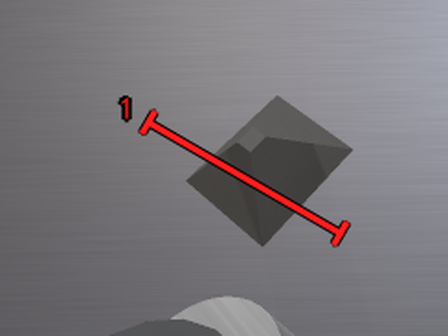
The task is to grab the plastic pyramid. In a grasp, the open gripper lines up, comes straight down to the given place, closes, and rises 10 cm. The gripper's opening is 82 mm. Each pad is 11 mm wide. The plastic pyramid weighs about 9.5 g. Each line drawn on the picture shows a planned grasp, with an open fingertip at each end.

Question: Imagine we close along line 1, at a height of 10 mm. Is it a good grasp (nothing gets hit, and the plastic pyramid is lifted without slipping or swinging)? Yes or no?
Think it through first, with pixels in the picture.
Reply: Open fingertips: [148, 122] and [340, 233]
Way in: clear.
The fingers overlap it by 7 mm from their tips.
They meet a corner or a slope.
That's too steep for friction to hold.
Answer: No
